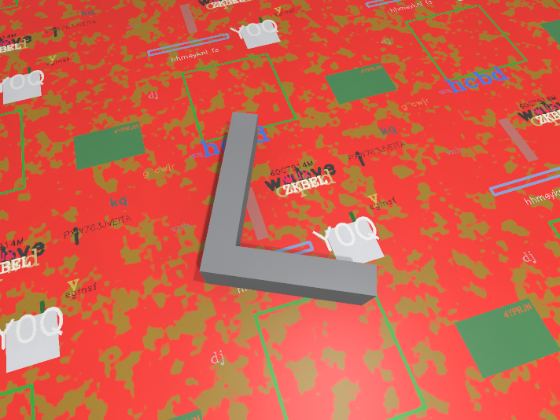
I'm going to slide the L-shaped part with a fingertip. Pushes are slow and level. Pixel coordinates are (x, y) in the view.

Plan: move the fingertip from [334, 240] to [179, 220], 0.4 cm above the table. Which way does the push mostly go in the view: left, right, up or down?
left

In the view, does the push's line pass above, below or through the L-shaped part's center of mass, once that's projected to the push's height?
Through it

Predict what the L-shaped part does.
It slides along with almost no turn.
